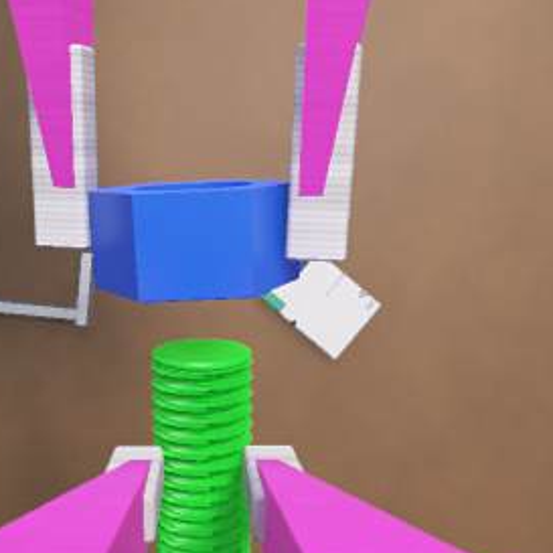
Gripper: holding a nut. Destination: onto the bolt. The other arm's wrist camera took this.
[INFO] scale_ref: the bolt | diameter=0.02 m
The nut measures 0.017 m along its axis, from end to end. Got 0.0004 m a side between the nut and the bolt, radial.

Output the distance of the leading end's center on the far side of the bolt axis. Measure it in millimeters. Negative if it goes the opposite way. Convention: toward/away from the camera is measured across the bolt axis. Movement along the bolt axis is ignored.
-3.9
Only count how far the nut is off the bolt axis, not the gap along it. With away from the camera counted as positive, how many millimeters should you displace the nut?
3.9 mm
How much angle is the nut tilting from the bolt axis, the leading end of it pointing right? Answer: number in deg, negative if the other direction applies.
+1.8
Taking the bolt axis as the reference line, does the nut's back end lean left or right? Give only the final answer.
Left
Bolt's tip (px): (201, 350)
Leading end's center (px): (196, 284)
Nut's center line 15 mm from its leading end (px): (193, 198)
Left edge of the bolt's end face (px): (153, 350)
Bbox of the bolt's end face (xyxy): [154, 338, 248, 363]
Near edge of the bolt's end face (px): (201, 363)
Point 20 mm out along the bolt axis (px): (200, 243)
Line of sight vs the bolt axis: 75.2 degrees
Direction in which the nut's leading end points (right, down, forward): [0.04, 0.94, 0.32]
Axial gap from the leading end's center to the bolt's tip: 13.4 mm
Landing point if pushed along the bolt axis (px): (197, 355)
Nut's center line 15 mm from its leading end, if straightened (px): (195, 198)
